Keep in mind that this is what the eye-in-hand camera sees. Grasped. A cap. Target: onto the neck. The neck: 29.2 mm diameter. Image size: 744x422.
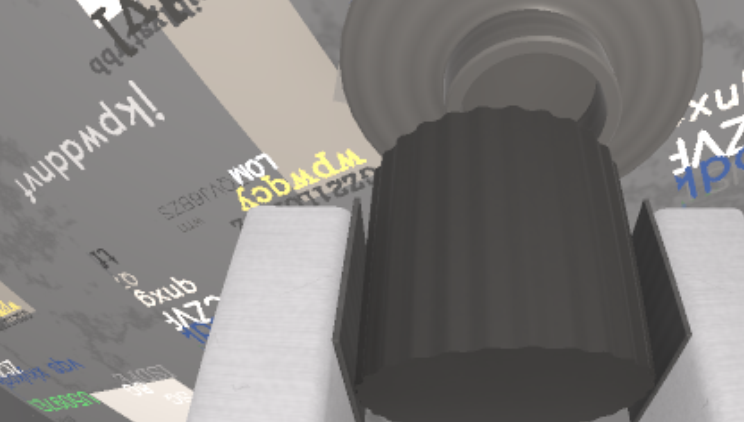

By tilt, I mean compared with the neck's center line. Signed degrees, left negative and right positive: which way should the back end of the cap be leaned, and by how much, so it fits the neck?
+2°
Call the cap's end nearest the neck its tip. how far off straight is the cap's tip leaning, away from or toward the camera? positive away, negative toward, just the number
-10°
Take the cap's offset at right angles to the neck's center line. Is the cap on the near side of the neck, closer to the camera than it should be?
No
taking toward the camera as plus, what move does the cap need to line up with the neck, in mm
+1.6 mm
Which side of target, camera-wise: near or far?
Far.
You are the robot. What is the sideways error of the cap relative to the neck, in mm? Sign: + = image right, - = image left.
-7.2 mm
